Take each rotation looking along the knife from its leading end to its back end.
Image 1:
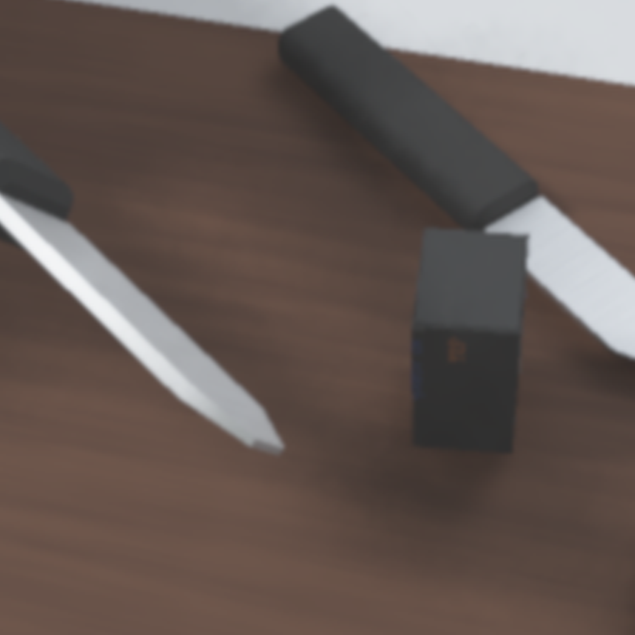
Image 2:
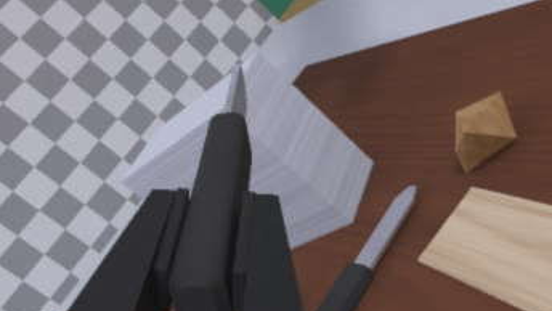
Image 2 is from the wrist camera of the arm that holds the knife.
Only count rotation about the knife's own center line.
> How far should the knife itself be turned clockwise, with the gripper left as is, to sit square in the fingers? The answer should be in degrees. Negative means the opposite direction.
-11
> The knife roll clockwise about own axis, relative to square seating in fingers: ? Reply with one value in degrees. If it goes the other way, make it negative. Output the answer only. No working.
11
